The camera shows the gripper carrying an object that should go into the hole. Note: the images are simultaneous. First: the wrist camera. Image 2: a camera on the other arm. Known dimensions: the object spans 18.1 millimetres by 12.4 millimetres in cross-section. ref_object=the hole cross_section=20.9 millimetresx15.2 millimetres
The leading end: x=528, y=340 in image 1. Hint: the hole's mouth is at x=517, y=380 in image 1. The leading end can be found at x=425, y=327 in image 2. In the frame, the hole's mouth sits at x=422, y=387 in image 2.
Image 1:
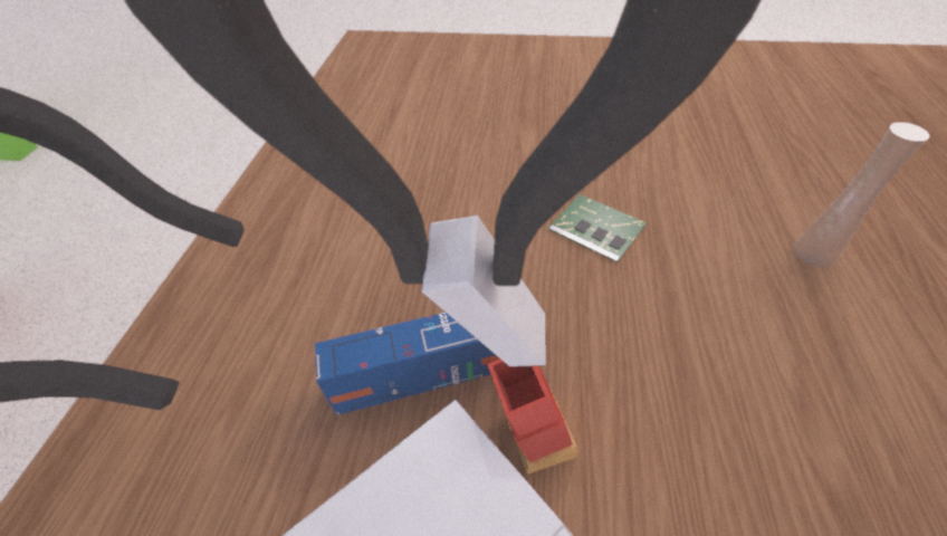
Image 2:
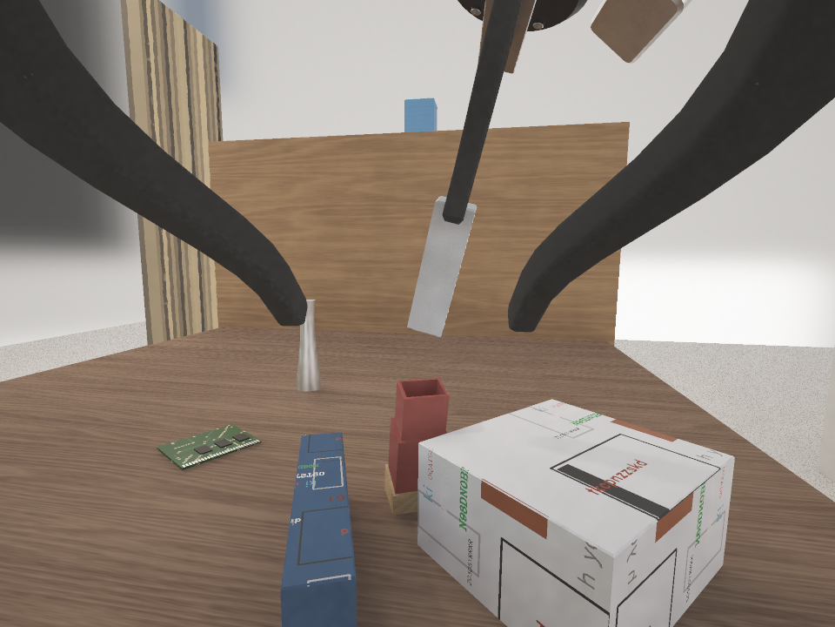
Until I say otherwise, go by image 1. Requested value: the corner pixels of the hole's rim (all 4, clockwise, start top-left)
x=492, y=365, x=525, y=351, x=545, y=396, x=509, y=411
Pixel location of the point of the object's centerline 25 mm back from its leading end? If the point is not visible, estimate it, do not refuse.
x=506, y=315
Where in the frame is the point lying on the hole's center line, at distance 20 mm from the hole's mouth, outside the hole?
x=507, y=359
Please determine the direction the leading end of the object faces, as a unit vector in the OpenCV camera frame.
[0.37, 0.43, 0.82]
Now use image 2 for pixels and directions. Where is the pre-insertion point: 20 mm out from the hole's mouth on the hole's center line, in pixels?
x=425, y=354
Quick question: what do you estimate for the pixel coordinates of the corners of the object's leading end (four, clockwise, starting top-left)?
x=412, y=319, x=442, y=327, x=439, y=337, x=408, y=328
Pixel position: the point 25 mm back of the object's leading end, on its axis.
x=436, y=285
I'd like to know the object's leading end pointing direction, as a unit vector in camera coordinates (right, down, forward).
[-0.20, 0.86, 0.47]
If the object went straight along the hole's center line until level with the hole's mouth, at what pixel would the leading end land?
x=421, y=378
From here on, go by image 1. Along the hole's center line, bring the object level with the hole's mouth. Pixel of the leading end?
x=541, y=375
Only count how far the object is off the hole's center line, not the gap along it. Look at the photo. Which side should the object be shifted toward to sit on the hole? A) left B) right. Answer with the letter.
A
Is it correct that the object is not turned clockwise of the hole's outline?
No
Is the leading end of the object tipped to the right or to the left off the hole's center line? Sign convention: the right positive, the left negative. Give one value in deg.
+9
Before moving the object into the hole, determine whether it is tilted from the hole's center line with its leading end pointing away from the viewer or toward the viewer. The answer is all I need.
away
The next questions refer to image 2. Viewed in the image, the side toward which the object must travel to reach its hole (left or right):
Right
